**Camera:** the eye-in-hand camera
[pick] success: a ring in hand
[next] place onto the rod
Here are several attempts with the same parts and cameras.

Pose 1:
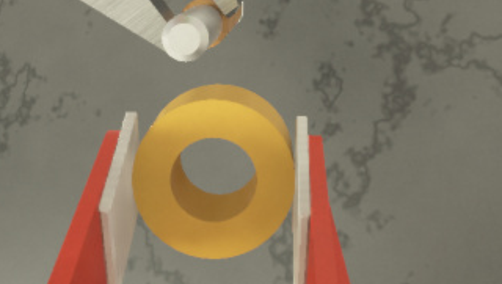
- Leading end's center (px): (219,156)
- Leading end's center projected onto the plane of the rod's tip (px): (226,139)

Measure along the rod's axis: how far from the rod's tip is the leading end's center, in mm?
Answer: Hard to tell when looking along the axis: roughly 2 to 18 mm. A look from the side would help.

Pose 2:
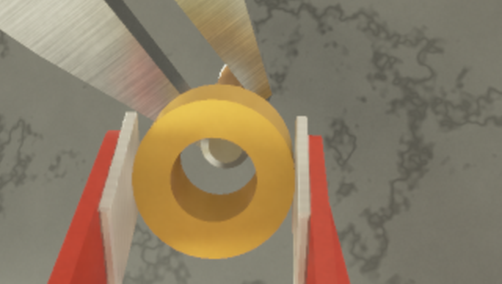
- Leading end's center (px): (219,156)
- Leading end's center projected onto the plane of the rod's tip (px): (219,156)

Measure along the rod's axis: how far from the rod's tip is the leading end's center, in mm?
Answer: Hard to tell when looking along the axis: roughly 0 to 5 mm. A look from the side would help.

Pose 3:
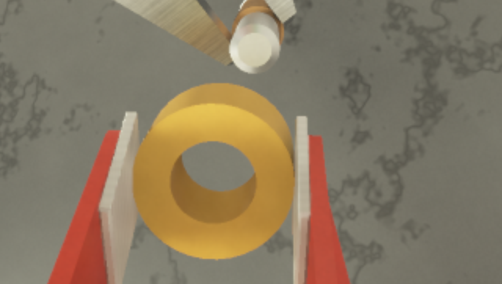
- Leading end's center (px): (220,154)
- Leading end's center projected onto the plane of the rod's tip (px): (221,149)

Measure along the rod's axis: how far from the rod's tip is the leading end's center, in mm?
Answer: Hard to tell when looking along the axis: roughly 0 to 9 mm. A look from the side would help.

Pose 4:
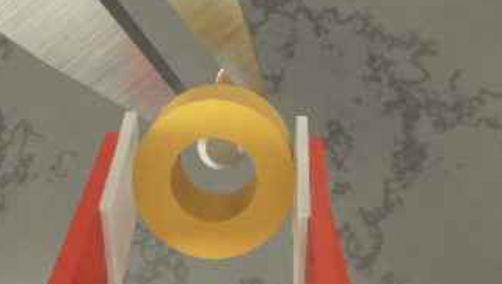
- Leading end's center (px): (219,156)
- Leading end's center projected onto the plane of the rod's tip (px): (221,148)
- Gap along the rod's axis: 5.6 mm

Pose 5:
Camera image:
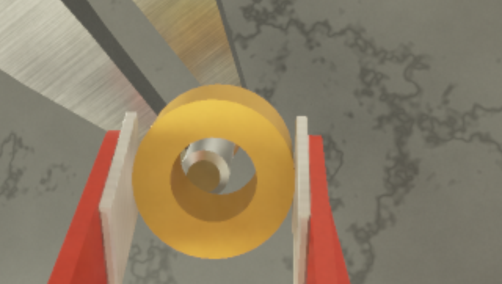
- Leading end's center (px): (219,156)
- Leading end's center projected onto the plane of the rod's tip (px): (220,153)
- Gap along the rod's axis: 2.2 mm

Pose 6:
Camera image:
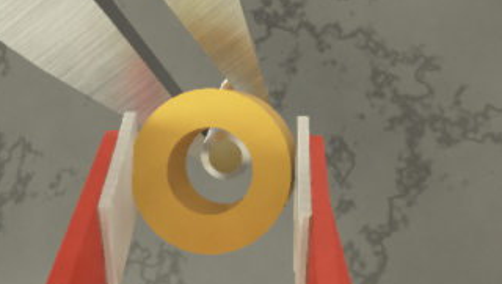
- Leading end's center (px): (224,163)
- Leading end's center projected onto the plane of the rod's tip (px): (225,160)

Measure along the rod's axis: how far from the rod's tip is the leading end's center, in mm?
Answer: Hard to tell when looking along the axis: roughly 0 to 8 mm. A look from the side would help.

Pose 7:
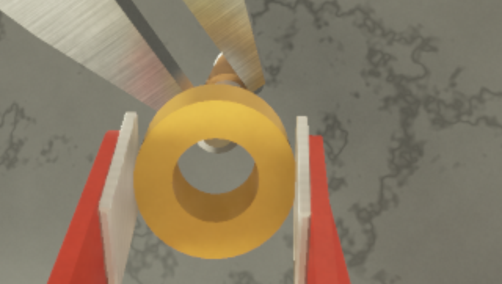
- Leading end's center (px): (216,155)
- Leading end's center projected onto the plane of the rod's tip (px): (217,153)

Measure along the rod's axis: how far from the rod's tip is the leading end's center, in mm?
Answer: Hard to tell when looking along the axis: roughly 0 to 7 mm. A look from the side would help.

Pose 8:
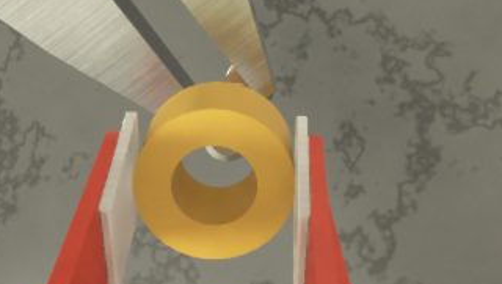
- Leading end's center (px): (218,151)
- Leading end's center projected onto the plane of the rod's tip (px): (220,146)

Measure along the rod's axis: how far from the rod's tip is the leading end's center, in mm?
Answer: Hard to tell when looking along the axis: roughly 0 to 8 mm. A look from the side would help.
